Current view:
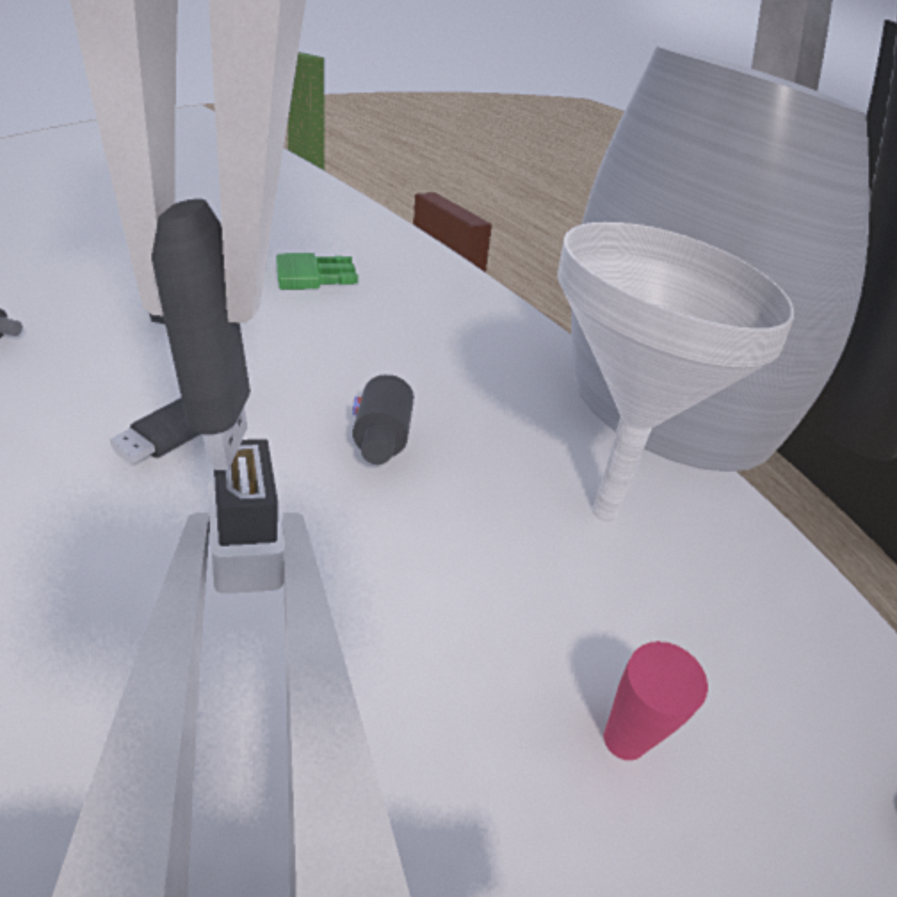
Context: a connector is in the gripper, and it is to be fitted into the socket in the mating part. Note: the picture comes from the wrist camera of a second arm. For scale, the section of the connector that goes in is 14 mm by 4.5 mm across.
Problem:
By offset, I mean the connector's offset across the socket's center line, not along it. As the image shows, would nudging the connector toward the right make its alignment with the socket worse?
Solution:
No
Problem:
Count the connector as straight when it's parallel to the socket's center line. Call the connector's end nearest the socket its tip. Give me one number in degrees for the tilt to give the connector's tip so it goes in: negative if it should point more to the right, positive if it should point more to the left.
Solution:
+7°
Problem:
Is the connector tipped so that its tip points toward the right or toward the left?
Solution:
Its tip points toward the right.
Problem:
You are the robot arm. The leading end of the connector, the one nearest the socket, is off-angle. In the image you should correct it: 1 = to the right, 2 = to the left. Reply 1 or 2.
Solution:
2
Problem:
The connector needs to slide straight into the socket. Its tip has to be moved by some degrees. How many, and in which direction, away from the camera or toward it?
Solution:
2 degrees, away from the camera.
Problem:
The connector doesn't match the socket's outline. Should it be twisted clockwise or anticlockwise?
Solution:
anticlockwise
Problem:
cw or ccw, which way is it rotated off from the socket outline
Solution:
cw
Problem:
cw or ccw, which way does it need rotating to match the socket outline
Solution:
ccw
